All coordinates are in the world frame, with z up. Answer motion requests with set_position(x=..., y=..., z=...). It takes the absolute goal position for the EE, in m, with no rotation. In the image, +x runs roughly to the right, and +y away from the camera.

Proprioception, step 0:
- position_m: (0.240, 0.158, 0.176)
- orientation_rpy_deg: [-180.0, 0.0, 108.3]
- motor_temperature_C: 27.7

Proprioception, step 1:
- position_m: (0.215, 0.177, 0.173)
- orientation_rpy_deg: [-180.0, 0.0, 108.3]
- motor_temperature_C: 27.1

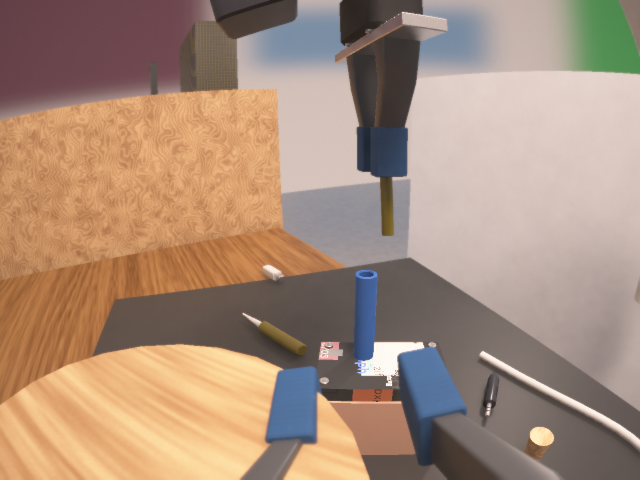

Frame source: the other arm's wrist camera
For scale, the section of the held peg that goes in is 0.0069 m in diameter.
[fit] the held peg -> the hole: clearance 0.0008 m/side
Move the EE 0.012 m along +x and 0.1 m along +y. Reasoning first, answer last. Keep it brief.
Now at (0.215, 0.177, 0.173)
Move by (0.012, 0.100, 0.000)
x: 0.215 + 0.012 = 0.227
y: 0.177 + 0.100 = 0.277
z: 0.173 + 0.000 = 0.173
Answer: set_position(x=0.227, y=0.277, z=0.173)
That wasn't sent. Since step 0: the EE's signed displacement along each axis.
(-0.025, 0.019, -0.003)
